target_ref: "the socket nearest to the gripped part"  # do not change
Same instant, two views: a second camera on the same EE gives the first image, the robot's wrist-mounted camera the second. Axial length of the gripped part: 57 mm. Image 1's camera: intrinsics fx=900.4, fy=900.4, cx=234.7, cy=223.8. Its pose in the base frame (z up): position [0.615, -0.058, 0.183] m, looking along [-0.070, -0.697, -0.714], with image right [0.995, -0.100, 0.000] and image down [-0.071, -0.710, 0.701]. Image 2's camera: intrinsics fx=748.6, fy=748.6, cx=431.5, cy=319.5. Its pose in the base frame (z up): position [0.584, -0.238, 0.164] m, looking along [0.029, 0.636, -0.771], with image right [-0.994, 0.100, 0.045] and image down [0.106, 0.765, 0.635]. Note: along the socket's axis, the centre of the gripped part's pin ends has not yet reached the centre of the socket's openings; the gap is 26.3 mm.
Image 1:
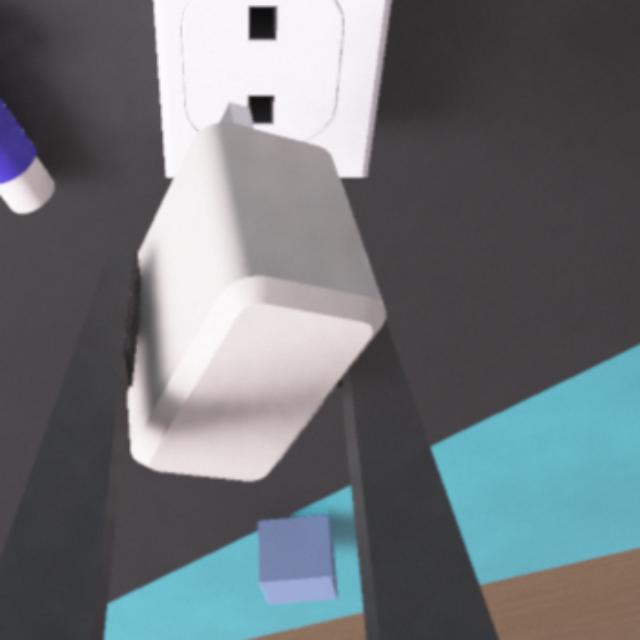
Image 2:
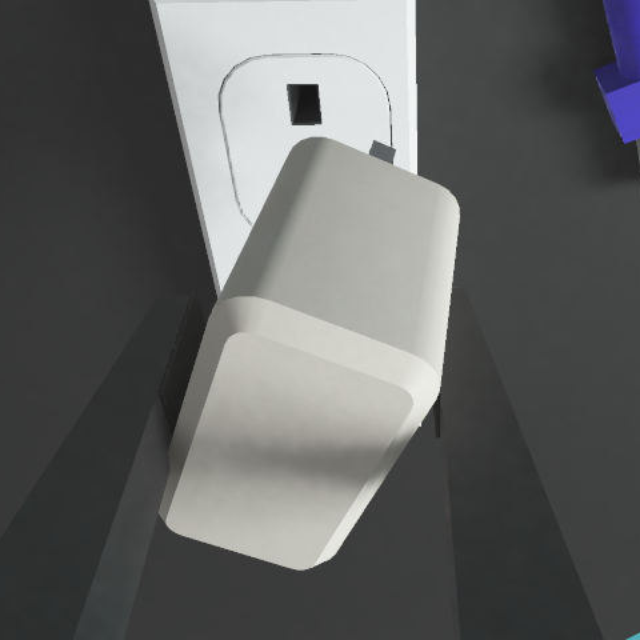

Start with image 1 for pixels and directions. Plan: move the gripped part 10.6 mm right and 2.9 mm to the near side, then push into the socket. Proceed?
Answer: No. Swing the gripped part's rear end 8° left, pivoting on its tip. Twist it 23° counterclockwise, as seen from its rear end. Then make that move, and guide it straight in.
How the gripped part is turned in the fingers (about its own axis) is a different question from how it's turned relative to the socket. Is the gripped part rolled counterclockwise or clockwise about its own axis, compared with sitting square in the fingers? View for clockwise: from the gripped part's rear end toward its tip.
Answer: clockwise
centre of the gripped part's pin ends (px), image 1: [209, 159]
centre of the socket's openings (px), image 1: [261, 68]
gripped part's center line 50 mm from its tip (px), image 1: [247, 362]
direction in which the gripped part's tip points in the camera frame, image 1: [-0.14, -0.68, 0.72]
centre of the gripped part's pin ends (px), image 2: [357, 209]
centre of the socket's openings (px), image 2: [310, 156]
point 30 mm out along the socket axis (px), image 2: [296, 236]
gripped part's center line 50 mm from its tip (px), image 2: [291, 422]
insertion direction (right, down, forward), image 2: [-0.05, -0.64, 0.77]
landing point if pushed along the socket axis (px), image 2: [361, 141]
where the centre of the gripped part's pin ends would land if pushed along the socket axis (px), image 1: [212, 80]
